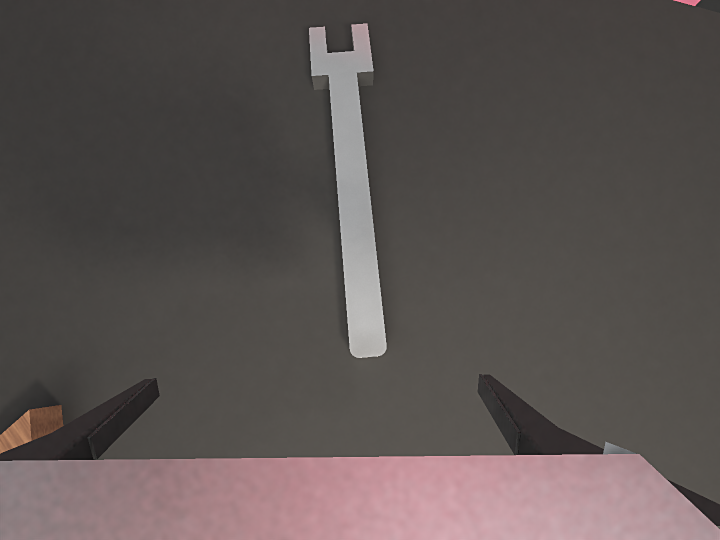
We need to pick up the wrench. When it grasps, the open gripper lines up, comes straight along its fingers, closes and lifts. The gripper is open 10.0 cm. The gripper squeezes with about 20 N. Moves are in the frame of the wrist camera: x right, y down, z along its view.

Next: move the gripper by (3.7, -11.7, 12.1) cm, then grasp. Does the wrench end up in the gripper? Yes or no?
Yes

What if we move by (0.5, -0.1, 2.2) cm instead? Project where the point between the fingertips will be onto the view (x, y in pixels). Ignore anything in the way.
(339, 361)

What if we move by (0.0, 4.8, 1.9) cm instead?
(324, 495)
